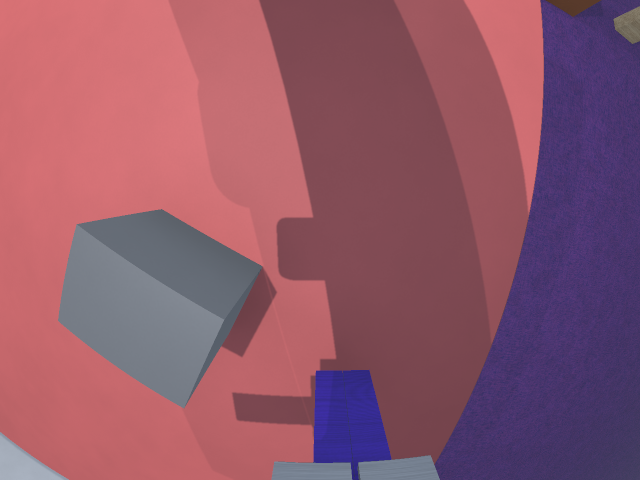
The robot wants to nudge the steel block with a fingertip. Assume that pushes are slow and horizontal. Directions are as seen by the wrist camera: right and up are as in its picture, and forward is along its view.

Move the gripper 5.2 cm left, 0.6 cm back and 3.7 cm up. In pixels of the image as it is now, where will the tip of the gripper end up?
(221, 309)

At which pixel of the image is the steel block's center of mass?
(166, 292)

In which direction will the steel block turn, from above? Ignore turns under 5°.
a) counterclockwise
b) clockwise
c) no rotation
c

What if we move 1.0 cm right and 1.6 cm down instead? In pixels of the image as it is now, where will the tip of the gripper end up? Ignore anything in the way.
(361, 414)

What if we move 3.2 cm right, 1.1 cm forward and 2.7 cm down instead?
(400, 417)

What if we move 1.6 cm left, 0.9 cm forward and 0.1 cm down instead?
(308, 378)
